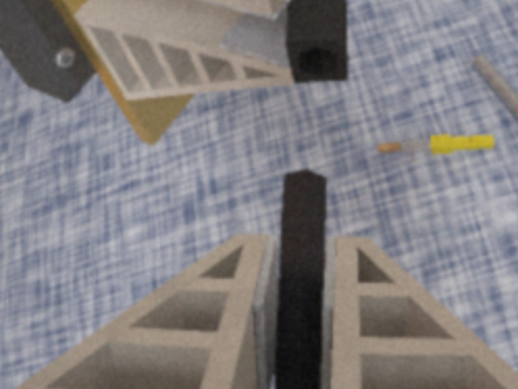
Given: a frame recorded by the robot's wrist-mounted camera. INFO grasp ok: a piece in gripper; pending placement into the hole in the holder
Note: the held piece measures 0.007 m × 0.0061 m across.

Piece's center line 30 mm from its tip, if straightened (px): (297, 382)
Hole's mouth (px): (317, 61)
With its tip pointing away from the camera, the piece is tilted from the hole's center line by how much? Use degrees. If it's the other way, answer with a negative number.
2
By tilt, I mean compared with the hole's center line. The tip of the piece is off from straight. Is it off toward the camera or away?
away
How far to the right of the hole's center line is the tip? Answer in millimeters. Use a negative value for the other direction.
-1.6
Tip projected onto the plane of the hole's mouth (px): (307, 68)
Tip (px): (304, 180)
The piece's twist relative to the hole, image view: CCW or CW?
CW
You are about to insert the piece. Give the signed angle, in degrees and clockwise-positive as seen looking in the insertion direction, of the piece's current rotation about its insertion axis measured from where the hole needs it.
+13°
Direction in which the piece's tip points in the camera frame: [0.03, -0.88, 0.47]
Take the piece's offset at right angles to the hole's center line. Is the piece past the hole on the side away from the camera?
Yes
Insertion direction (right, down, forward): [0.03, -0.89, 0.45]
